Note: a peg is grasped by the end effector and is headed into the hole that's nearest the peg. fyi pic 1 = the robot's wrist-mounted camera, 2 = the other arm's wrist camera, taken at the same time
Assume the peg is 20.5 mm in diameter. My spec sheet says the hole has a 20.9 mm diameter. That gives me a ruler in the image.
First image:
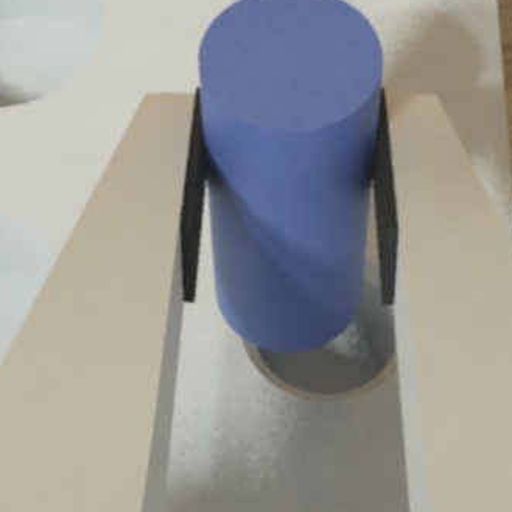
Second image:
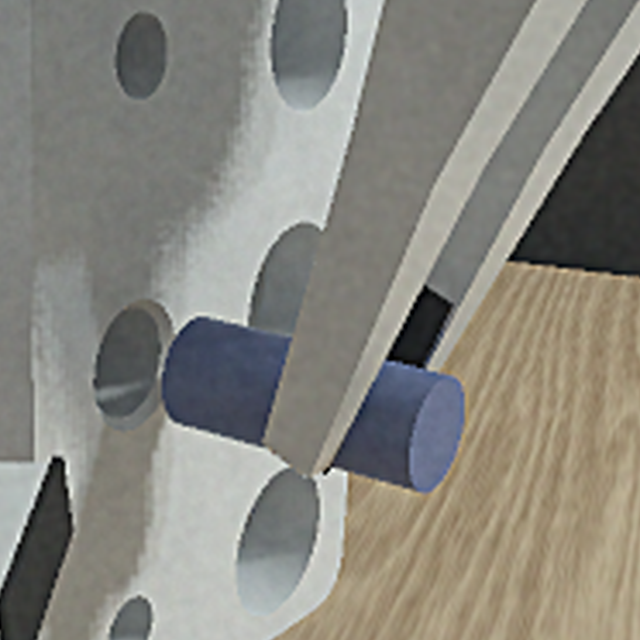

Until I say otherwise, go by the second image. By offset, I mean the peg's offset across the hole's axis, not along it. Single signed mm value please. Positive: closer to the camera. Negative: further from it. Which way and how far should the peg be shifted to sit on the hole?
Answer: 5.1
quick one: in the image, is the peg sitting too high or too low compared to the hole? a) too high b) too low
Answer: a
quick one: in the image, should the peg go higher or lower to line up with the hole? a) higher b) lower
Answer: b
